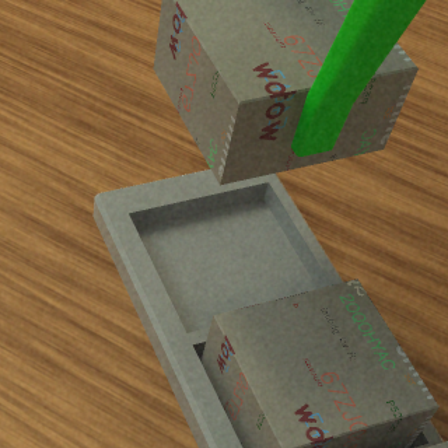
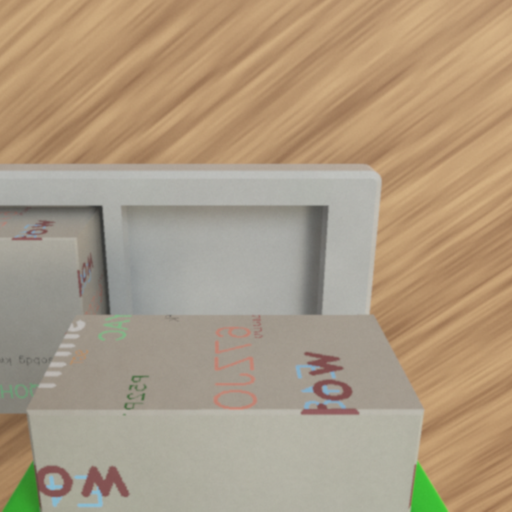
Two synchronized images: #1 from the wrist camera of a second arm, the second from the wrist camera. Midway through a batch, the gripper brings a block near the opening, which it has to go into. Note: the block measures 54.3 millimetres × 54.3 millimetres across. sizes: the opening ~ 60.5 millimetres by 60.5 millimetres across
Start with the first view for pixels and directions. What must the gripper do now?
It's lined up and straight, so slide it straight in.
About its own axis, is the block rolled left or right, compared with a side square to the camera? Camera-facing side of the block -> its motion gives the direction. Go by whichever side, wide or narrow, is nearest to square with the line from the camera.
right
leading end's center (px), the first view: (264, 109)
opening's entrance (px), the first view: (230, 252)
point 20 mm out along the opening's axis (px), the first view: (240, 215)
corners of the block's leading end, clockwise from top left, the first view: (153, 70), (303, 42), (383, 150), (219, 186)
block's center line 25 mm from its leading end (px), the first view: (283, 38)
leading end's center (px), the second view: (224, 436)
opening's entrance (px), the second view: (224, 300)
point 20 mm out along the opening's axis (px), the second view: (224, 331)
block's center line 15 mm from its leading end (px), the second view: (225, 492)
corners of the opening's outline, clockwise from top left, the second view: (120, 205), (328, 205), (317, 384), (132, 384)
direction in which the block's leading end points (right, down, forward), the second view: [0.00, -0.34, 0.94]
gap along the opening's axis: 67 mm
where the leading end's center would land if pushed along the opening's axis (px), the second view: (224, 295)
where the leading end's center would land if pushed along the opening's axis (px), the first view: (226, 253)
